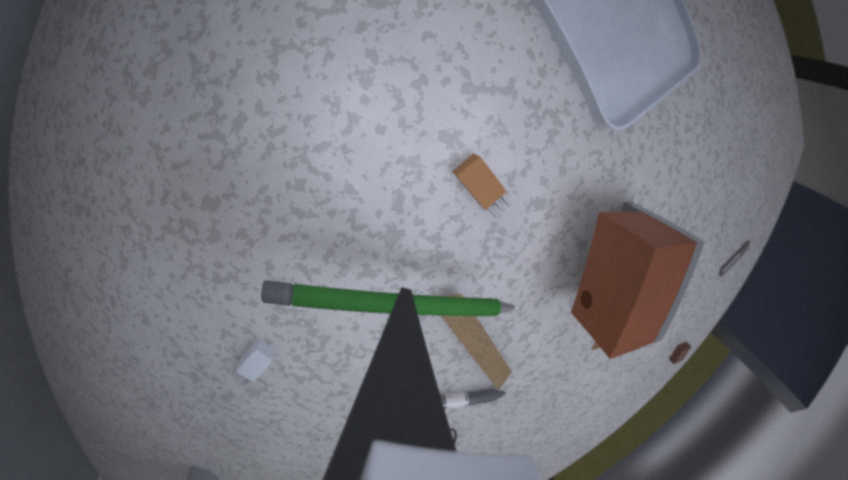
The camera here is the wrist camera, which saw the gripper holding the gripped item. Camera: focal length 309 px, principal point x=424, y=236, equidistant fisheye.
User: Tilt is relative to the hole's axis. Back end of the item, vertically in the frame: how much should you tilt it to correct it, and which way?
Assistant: 6°, down
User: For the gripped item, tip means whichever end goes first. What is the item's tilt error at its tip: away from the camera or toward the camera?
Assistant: The tip is off by 15° away from the camera.
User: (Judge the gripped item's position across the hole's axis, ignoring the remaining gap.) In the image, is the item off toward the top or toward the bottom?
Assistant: Top
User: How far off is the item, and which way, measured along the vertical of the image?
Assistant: 2 mm toward the top
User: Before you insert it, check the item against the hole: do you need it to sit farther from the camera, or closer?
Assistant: Farther
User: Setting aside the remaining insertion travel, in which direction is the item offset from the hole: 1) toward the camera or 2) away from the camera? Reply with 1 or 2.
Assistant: 1
